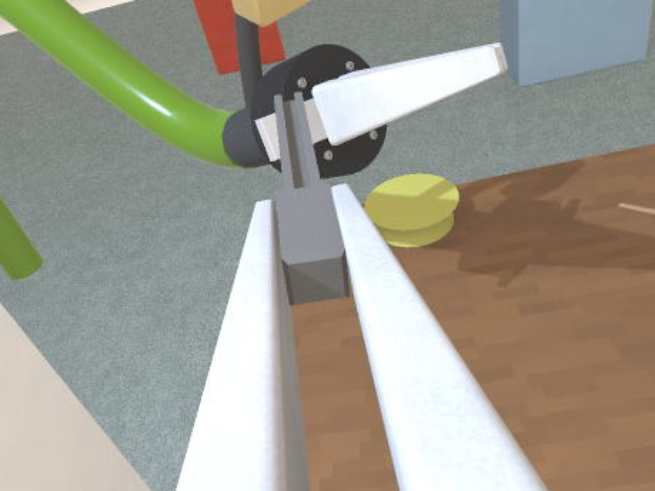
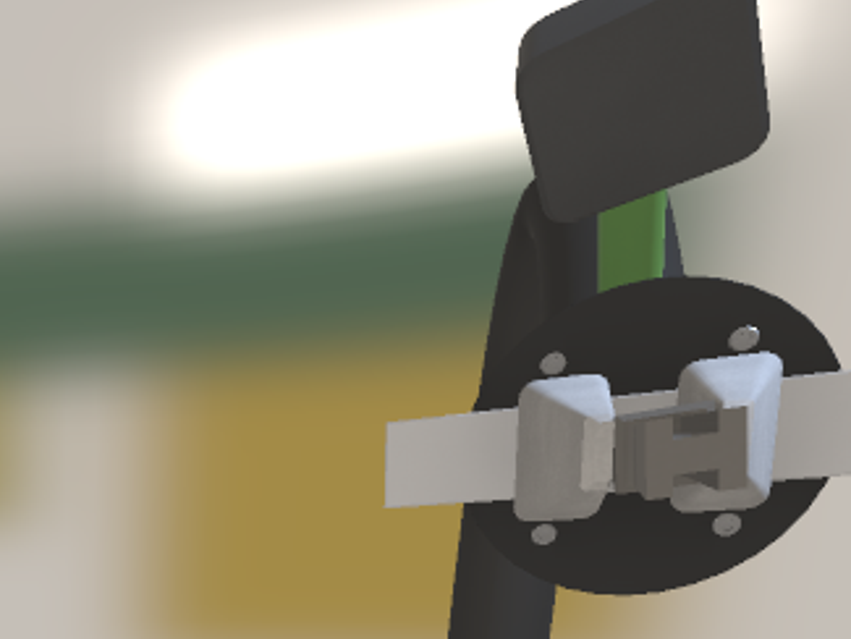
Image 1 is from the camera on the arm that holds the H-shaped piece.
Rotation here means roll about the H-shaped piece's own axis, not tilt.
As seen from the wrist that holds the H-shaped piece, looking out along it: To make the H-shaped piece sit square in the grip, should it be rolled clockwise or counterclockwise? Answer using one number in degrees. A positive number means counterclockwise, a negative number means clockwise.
4.2
